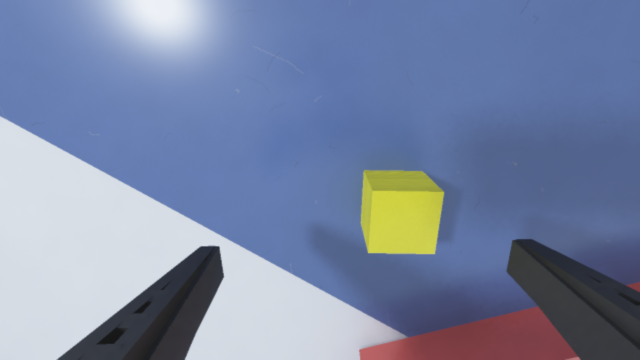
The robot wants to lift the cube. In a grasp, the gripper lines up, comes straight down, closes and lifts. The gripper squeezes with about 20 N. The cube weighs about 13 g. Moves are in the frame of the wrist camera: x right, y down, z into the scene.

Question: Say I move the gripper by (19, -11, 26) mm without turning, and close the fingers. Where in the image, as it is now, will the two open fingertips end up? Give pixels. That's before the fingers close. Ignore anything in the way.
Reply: (295, 212) and (516, 207)

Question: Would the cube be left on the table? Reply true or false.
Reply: false

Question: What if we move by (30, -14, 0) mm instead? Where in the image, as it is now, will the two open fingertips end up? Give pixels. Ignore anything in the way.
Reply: (328, 213) and (617, 206)

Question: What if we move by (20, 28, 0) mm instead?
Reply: (293, 359) and (581, 355)

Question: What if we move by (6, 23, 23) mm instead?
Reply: (260, 310) and (487, 306)

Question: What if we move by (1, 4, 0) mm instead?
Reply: (225, 276) and (512, 271)
